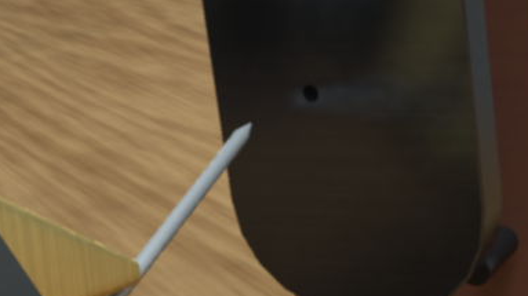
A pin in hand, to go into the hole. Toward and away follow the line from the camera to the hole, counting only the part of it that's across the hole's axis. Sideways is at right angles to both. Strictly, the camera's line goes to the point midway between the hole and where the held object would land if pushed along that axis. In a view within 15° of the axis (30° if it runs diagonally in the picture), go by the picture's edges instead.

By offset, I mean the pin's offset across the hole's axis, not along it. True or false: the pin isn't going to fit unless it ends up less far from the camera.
True

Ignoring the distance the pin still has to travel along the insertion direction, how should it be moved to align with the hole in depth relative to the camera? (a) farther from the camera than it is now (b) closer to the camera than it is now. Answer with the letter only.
b

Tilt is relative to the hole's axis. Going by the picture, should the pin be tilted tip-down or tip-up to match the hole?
tip-down

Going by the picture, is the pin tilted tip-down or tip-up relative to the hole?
tip-up
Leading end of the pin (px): (250, 124)
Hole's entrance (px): (310, 93)
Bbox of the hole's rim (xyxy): [302, 84, 318, 102]
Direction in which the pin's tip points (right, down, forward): [0.25, -0.51, 0.82]
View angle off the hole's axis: 33 degrees
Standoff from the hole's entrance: 6 mm
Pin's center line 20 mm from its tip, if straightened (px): (168, 168)
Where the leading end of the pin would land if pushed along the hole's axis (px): (270, 113)
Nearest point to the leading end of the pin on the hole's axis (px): (291, 104)
